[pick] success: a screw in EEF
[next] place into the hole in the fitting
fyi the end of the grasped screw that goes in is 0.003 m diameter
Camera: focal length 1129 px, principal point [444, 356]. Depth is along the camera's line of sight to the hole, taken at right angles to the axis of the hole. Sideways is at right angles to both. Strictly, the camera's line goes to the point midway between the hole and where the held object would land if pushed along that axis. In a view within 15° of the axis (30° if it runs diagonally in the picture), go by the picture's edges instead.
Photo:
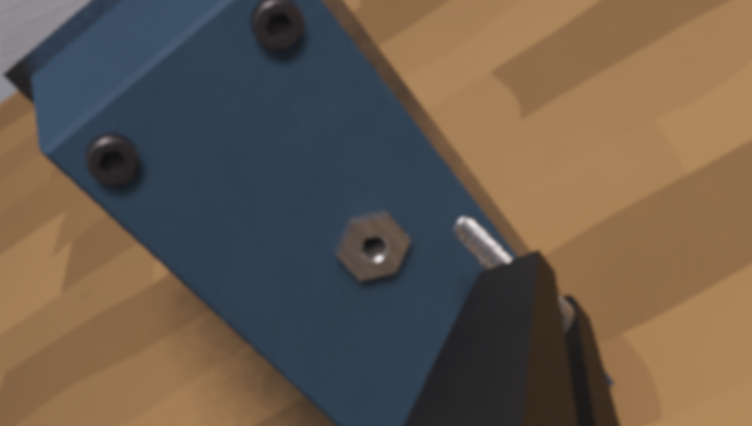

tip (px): [465, 227]
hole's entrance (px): [374, 248]
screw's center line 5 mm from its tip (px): [482, 245]
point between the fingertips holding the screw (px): [535, 289]
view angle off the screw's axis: 35°
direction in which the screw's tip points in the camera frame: [-0.38, -0.51, 0.77]
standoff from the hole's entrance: 11.1 mm
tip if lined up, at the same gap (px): [399, 291]
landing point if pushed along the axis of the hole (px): [435, 187]

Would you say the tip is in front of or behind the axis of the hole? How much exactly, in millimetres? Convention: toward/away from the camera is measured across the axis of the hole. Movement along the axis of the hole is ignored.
2.5 mm in front

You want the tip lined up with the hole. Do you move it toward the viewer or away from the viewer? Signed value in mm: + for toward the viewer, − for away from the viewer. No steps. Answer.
-2.5

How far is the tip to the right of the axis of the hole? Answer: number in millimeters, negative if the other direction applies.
+10.8

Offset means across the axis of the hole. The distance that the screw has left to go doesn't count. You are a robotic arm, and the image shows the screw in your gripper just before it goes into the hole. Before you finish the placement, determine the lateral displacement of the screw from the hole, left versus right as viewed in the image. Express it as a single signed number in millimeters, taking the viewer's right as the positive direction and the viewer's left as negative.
+10.8 mm
